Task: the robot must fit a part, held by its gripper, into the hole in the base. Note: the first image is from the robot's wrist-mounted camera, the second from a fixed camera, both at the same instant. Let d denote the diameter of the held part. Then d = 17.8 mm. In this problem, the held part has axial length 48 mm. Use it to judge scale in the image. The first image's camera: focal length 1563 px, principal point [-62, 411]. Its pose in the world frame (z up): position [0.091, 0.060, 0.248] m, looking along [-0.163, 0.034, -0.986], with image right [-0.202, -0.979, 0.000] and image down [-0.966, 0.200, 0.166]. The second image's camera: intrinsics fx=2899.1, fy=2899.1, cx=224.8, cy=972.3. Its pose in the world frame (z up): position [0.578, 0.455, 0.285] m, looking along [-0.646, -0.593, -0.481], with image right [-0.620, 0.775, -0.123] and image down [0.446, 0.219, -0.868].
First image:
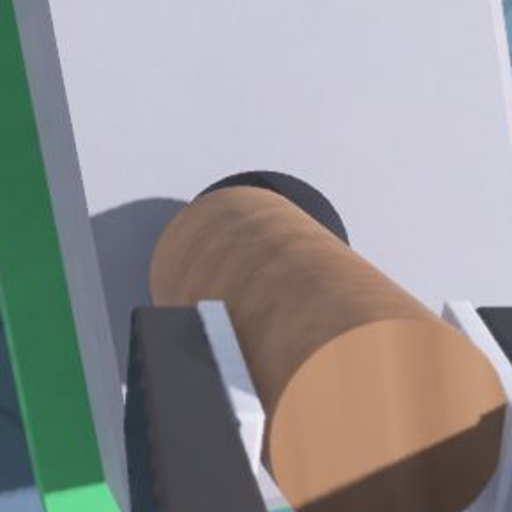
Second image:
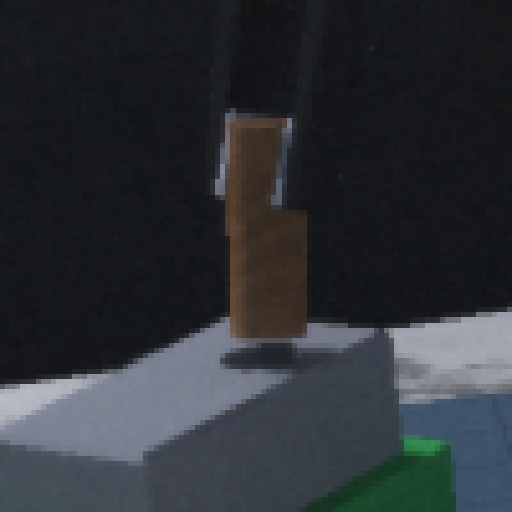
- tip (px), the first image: [235, 272]
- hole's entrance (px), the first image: [257, 264]
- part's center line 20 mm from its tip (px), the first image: [288, 328]
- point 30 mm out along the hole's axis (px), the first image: [327, 290]
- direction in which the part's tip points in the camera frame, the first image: [-0.06, -0.34, 0.94]
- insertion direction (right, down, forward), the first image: [0.00, -0.17, 0.99]
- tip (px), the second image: [269, 335]
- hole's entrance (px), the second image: [262, 356]
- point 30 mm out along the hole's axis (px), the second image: [246, 228]
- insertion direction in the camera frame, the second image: [0.12, 0.87, 0.48]
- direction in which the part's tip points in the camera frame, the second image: [0.02, 0.94, 0.34]
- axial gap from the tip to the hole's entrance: 5.4 mm
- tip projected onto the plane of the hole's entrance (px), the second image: [272, 358]
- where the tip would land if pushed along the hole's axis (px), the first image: [226, 268]
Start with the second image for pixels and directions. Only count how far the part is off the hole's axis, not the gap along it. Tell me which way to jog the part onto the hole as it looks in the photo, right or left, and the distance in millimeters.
Left, 2.3 millimeters
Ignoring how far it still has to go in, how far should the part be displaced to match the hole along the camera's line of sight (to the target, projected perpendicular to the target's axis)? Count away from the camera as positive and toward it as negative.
+2.4 mm
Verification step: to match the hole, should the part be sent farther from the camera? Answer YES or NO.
YES
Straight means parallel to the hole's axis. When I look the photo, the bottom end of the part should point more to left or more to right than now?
right
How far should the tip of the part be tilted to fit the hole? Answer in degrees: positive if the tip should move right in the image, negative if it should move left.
+5.8°
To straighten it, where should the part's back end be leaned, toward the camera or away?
It should be leaned toward the camera.
